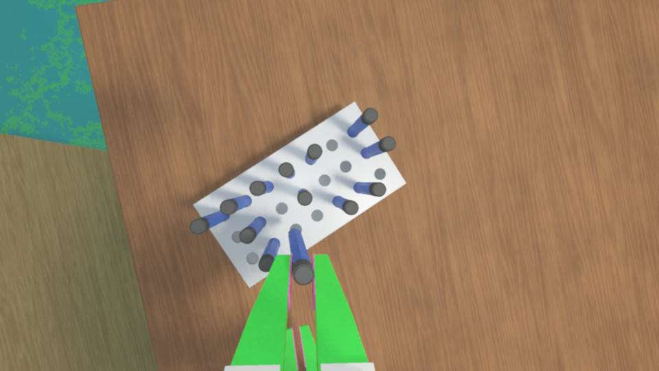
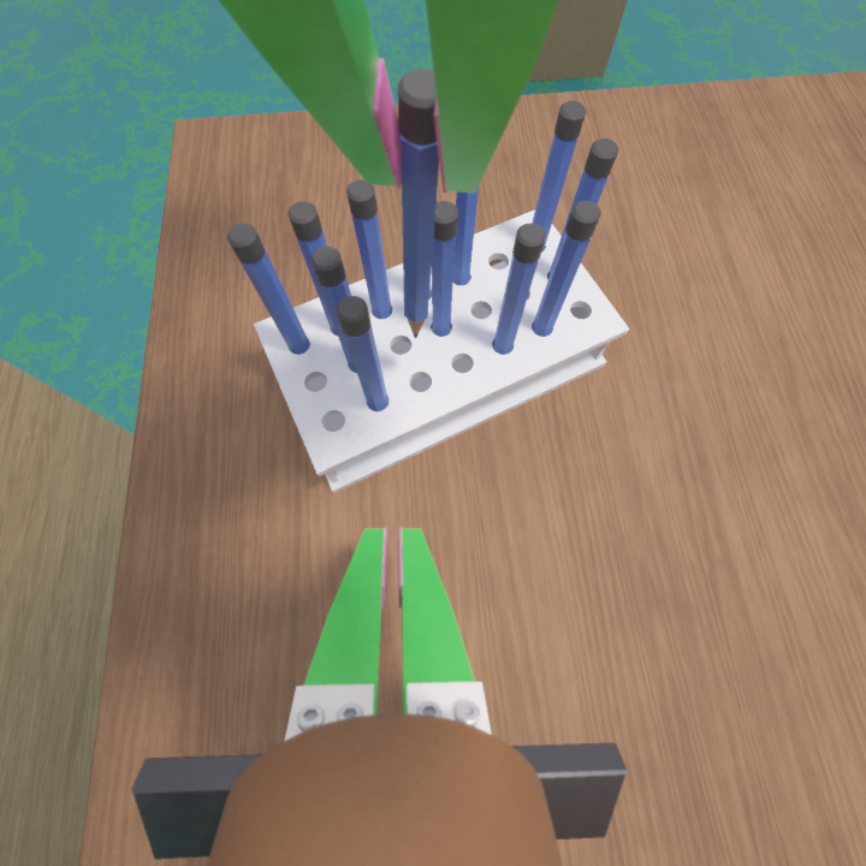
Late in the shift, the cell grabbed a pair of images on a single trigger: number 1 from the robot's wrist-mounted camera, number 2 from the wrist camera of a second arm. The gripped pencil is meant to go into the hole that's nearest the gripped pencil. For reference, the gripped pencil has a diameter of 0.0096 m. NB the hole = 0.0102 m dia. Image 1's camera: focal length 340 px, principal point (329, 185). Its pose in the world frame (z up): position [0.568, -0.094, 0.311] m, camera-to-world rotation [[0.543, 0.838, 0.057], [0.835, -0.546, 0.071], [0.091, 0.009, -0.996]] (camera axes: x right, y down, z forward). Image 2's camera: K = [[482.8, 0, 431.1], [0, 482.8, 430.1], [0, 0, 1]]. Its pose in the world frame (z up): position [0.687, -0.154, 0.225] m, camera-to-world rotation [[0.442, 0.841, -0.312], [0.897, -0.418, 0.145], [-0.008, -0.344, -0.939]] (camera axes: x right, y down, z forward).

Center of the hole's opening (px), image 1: (295, 229)
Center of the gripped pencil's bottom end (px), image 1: (293, 228)
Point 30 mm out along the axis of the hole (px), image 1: (295, 235)
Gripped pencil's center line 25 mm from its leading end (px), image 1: (294, 236)
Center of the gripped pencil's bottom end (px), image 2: (415, 337)
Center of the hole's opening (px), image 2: (420, 381)
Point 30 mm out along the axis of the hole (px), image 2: (418, 348)
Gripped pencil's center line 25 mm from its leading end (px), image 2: (416, 303)
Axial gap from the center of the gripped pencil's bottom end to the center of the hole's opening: 29.6 mm
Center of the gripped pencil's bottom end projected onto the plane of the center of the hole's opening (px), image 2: (418, 371)
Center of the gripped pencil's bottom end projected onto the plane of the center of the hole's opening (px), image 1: (293, 223)

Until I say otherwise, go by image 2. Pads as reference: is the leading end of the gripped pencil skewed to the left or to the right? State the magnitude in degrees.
4° left

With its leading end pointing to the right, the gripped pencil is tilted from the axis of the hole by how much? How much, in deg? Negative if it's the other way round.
-3

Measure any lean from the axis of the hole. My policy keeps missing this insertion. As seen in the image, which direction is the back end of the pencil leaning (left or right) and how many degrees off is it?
Right, 3 degrees

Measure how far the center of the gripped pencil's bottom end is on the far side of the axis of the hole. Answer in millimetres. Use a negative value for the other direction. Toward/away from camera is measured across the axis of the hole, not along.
5.1

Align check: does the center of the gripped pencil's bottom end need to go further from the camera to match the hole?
No

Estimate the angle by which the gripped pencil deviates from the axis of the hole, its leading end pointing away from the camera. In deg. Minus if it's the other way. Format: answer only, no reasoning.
4
